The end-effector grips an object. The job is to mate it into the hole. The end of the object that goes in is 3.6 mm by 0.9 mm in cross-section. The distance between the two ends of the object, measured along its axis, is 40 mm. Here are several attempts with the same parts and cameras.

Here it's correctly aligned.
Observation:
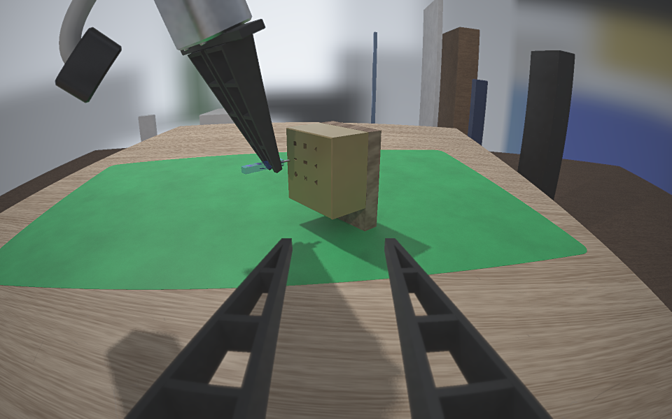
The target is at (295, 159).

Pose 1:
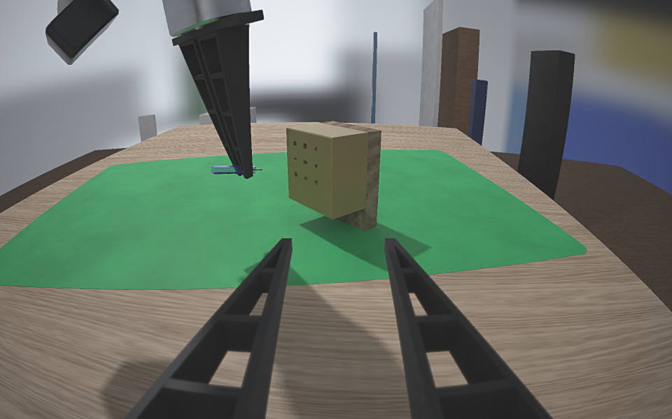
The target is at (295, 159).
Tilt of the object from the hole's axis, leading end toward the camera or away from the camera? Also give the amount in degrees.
away, 7 degrees
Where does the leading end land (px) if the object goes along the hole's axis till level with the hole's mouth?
(294, 162)

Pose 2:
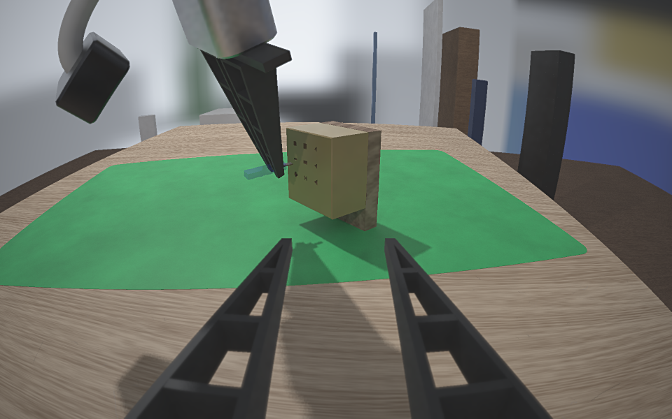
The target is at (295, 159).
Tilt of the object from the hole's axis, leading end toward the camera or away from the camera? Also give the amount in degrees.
0 degrees
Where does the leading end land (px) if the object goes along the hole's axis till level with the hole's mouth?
(297, 162)

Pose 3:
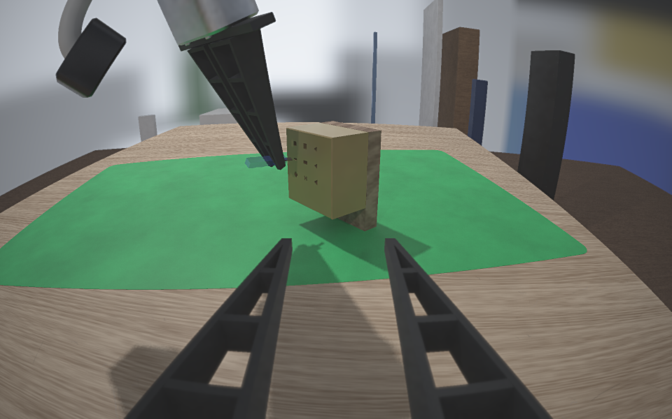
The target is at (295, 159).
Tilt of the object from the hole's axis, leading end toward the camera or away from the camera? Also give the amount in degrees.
away, 7 degrees
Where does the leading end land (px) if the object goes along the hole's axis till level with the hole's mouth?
(296, 157)

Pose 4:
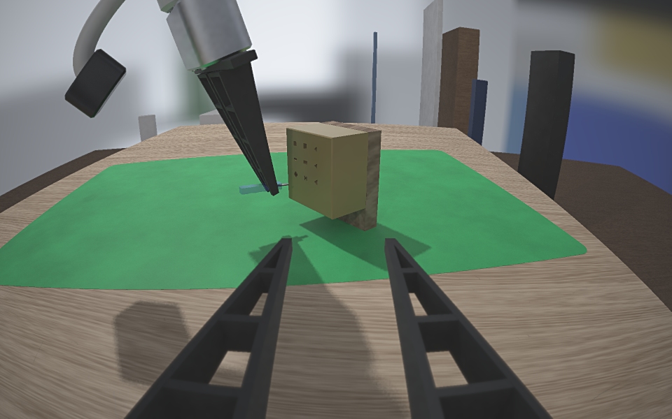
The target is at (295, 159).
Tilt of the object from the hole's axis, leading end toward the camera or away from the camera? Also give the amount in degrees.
toward, 5 degrees
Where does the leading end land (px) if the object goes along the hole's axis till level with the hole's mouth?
(295, 182)

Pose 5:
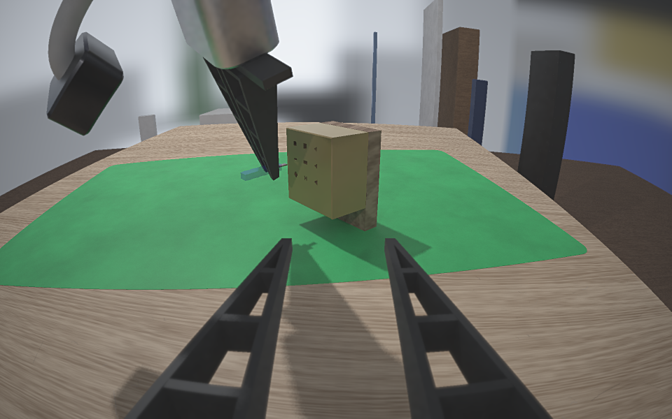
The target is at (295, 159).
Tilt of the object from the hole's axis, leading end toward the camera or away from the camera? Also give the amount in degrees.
away, 7 degrees
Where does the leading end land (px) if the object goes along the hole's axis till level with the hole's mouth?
(295, 162)

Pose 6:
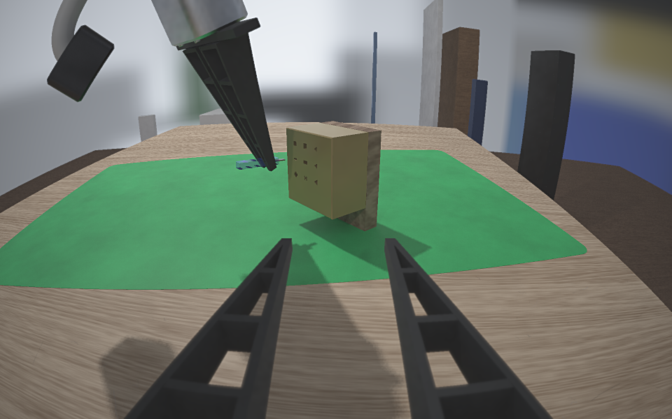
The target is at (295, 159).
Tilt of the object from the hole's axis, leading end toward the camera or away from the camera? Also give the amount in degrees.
away, 2 degrees
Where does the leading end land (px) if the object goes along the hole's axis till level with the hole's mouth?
(294, 157)

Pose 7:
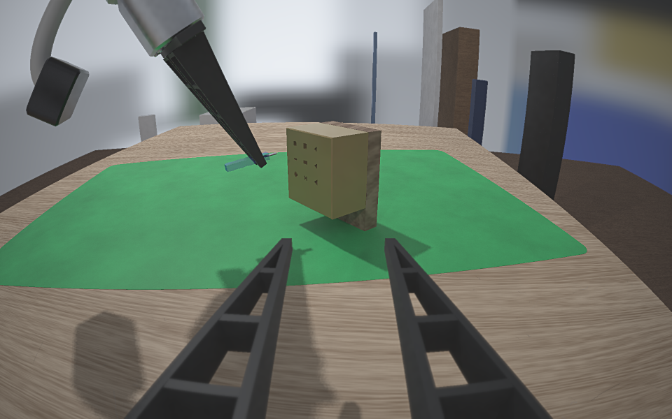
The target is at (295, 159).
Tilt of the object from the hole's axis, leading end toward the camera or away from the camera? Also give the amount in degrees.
toward, 10 degrees
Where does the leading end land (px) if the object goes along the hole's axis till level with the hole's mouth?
(295, 149)
